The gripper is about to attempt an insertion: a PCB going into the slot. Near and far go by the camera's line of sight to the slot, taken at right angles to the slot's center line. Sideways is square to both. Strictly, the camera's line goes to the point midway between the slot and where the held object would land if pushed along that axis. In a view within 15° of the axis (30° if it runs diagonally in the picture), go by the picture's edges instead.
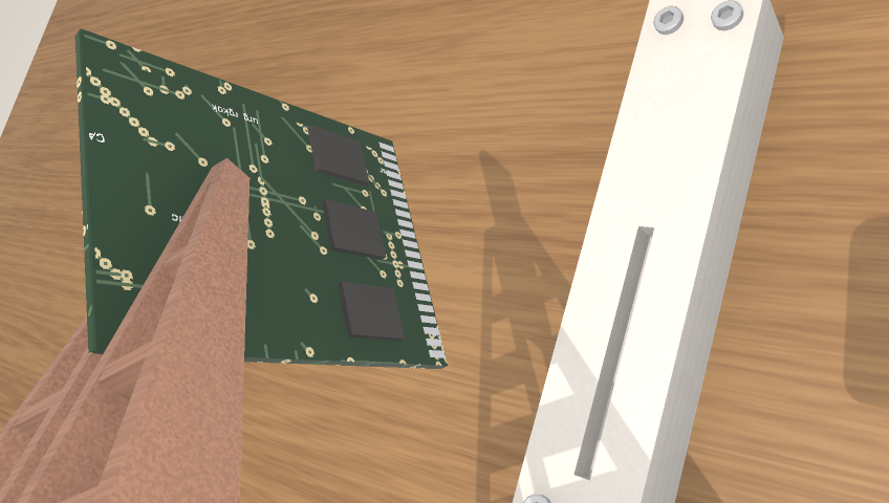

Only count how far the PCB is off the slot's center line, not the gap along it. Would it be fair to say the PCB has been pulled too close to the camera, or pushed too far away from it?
pushed

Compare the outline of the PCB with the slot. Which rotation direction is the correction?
Clockwise

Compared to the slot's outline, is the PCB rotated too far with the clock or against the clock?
against

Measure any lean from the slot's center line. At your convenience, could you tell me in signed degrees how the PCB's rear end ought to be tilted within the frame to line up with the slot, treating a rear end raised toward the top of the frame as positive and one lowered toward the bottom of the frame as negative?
+11°

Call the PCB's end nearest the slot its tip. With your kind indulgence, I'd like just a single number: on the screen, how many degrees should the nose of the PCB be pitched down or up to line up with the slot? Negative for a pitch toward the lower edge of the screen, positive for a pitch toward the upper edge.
-11°
